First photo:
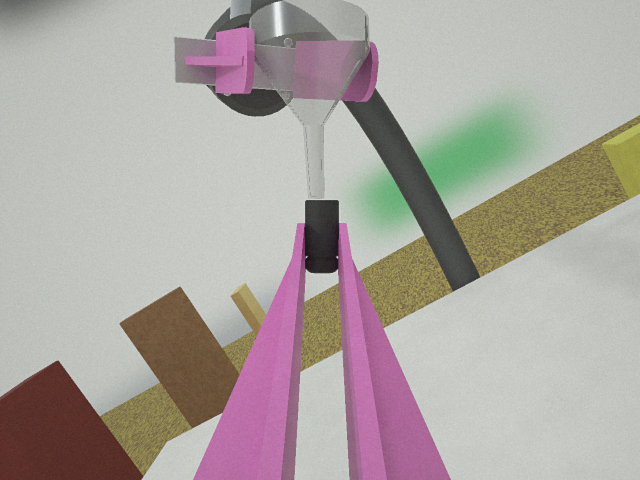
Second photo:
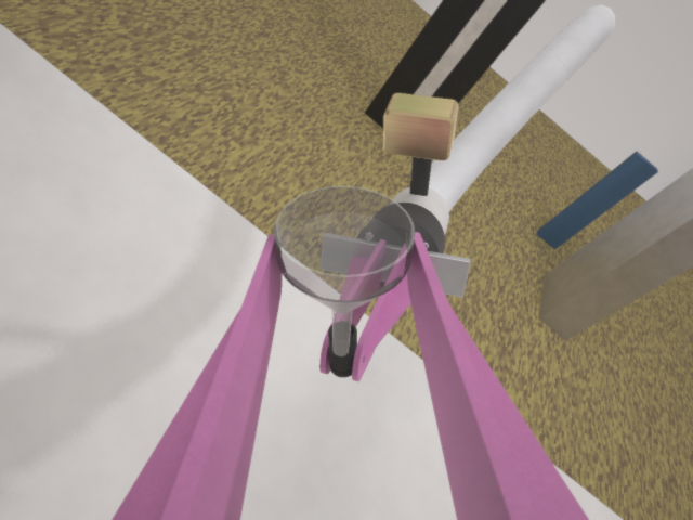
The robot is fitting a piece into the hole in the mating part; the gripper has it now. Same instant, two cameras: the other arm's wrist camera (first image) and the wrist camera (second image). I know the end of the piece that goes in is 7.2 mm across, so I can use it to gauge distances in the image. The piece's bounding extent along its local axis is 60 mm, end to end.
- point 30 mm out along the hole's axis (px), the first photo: (321, 107)
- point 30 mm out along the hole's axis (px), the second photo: (341, 275)
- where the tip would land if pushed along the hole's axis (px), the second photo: (340, 350)
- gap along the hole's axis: 0.5 mm
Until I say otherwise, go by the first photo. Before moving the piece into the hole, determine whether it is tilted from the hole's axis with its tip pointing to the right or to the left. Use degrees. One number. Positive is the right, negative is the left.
2.2
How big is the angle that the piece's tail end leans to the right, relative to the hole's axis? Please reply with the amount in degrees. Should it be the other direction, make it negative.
-2.2
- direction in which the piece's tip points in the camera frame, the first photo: [0.04, 1.00, 0.08]
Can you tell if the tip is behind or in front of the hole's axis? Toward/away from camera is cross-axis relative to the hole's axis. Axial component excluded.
behind
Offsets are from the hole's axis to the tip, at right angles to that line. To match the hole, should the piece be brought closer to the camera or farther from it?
Closer
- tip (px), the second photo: (340, 350)
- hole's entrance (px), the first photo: (321, 200)
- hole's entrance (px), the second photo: (342, 331)
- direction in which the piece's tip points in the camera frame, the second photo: [-0.03, 0.72, 0.69]
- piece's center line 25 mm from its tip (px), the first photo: (313, 126)
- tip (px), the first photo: (316, 198)
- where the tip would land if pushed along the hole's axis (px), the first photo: (316, 200)
